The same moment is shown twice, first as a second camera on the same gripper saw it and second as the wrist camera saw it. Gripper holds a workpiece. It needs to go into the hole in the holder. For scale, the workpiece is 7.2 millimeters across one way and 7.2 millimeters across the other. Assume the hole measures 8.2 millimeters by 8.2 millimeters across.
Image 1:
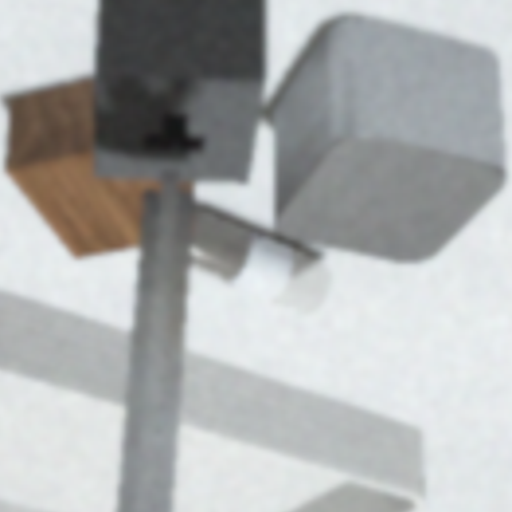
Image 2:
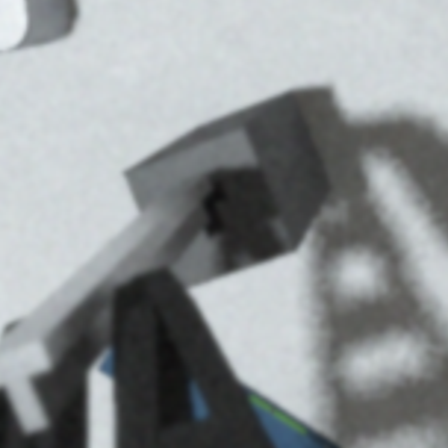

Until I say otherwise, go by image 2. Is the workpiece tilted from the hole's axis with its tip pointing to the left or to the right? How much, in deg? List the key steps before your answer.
Tip at (194, 203)
50 mm back along its center line: (116, 287)
If it were straight, that would be at (100, 288)
The difference has a component of 16.4 px to the right
At about 8.21 px/mm, that's 16.4 / 8.21 = 2.0 mm
Its tail end leans asin(2.0 / 50) = 2° that way, so its tip points to the left
=> left, 2°
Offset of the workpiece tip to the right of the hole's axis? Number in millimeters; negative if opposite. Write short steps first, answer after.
Tip at (194, 203), hole at (207, 211)
Gap along the axis ≈ 6.4 mm
Pushed straight in, it lands at (203, 195)
Its miss has a component of 4.7 px to the left
Scale that way ≈ 5.95 px/mm
Offset = 4.7 / 5.95 = 0.8 mm
=> -0.8
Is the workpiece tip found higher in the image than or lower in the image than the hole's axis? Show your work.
Tip at (194, 203), hole at (207, 211)
Gap along the axis ≈ 6.4 mm
Pushed straight in, it lands at (203, 195)
Its miss has a component of 16.0 px toward the top of the picture
Scale that way ≈ 5.91 px/mm
Offset = 16.0 / 5.91 = 2.7 mm
=> higher
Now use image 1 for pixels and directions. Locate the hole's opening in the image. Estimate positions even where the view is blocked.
(175, 134)
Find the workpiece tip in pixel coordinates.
(170, 186)
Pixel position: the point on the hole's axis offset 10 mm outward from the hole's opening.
(173, 196)
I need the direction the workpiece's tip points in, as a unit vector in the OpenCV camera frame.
[0.08, -0.93, 0.37]
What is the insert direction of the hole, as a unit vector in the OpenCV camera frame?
[0.04, -0.93, 0.36]
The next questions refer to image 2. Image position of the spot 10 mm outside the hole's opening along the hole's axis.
(194, 224)
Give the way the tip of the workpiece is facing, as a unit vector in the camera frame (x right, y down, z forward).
[0.28, -0.13, 0.95]
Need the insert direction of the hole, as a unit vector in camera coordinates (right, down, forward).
[0.32, -0.13, 0.94]
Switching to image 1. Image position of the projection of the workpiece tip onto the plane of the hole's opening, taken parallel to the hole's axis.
(171, 146)
